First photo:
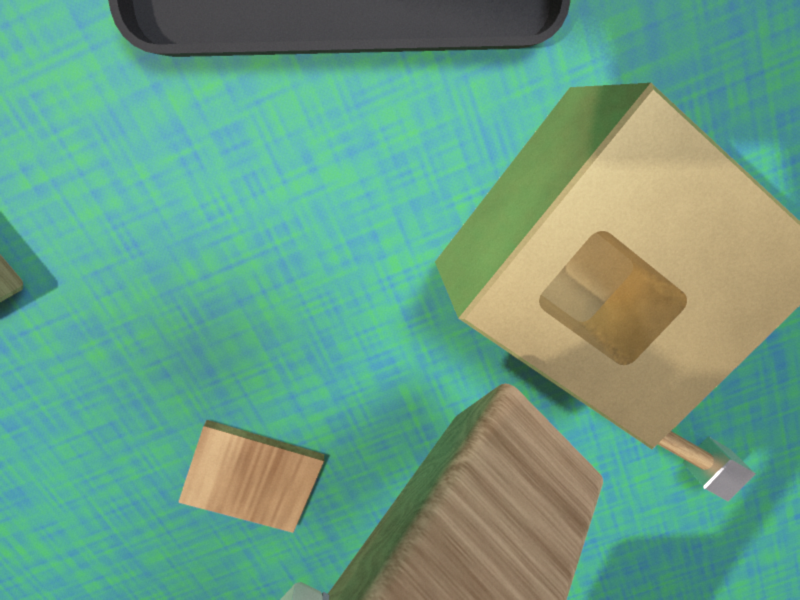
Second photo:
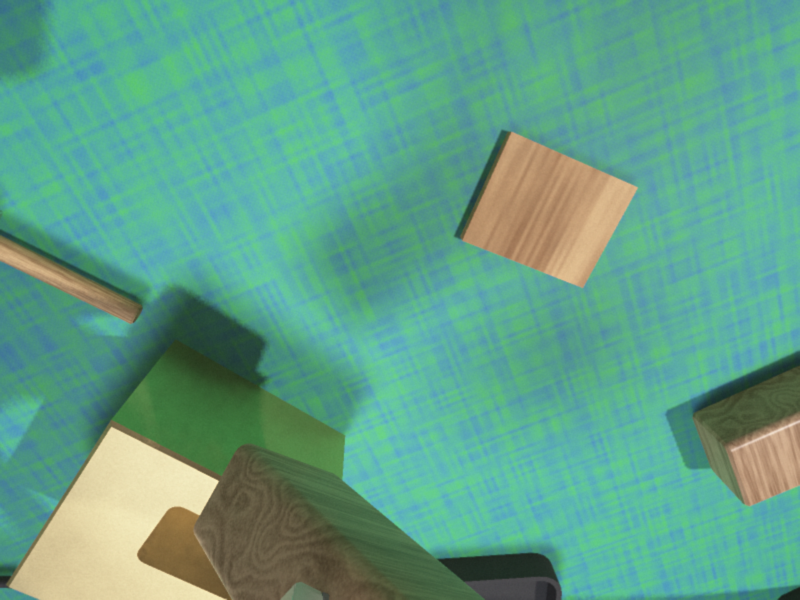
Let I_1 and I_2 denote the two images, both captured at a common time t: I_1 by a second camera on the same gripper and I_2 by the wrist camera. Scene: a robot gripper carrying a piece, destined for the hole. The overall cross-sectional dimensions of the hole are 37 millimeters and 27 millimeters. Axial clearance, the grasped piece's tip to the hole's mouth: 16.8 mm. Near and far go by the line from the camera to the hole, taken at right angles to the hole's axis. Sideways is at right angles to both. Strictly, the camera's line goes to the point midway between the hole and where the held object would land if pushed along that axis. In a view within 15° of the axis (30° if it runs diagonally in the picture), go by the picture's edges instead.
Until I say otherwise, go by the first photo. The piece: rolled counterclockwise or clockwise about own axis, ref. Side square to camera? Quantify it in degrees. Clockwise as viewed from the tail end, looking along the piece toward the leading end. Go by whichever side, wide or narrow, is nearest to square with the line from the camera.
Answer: 24° clockwise
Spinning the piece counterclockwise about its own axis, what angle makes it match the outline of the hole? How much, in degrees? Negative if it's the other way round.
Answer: 2
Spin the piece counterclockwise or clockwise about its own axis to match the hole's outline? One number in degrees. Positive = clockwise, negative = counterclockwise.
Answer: -2
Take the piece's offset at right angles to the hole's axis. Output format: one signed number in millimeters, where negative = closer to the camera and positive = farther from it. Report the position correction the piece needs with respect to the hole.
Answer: -11.6
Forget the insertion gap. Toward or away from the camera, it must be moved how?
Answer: Toward the camera
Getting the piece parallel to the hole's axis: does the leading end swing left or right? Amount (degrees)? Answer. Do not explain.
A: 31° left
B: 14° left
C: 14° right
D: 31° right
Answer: A
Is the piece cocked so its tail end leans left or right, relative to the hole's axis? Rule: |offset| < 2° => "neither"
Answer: Left
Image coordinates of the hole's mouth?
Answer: (613, 301)
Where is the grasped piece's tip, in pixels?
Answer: (525, 446)
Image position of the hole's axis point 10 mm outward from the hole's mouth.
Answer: (630, 315)
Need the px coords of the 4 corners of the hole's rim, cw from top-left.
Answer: (600, 224), (693, 299), (626, 369), (533, 303)
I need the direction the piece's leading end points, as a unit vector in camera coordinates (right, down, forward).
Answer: [0.51, -0.42, 0.75]
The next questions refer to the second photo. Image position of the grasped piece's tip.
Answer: (270, 501)
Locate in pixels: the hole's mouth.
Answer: (204, 555)
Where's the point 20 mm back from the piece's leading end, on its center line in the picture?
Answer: (303, 539)
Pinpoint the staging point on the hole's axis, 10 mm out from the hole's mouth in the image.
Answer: (195, 581)
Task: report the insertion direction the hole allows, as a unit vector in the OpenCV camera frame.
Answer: [-0.06, -0.35, 0.93]
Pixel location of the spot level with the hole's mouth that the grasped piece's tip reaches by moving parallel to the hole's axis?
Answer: (279, 462)
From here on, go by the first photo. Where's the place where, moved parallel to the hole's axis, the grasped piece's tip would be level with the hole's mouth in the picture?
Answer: (509, 412)
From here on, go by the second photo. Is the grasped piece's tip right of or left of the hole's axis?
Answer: Right
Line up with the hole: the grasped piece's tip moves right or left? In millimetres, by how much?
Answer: 13.8 mm left
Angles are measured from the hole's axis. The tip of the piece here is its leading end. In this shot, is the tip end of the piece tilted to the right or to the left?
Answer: It's tilted to the left.
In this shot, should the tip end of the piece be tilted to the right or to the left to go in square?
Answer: It should be tilted to the right.
